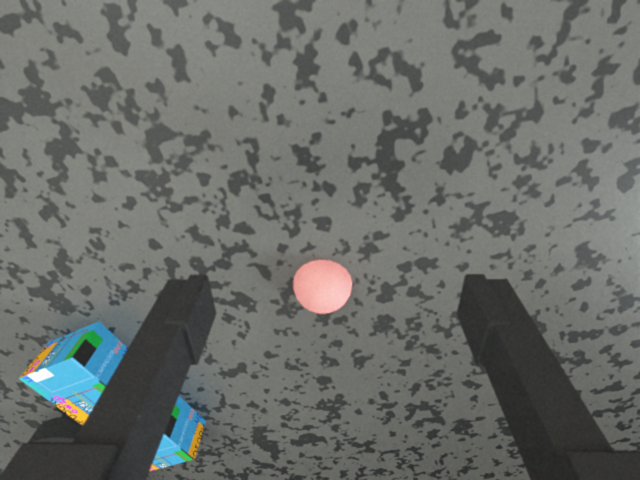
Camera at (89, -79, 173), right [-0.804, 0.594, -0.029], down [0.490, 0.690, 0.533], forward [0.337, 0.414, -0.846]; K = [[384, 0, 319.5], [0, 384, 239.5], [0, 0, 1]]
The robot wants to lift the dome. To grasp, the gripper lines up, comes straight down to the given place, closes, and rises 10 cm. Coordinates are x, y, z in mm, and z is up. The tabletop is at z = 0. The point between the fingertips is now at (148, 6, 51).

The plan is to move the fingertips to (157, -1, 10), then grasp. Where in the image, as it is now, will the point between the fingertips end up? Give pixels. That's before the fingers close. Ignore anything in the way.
(312, 240)

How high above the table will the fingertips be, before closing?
10 mm

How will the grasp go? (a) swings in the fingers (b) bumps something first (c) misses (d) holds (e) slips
c

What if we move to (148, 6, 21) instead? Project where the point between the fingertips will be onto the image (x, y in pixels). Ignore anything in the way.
(334, 253)

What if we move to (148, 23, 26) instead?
(354, 282)

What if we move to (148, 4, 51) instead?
(332, 292)

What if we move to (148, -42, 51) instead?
(258, 211)
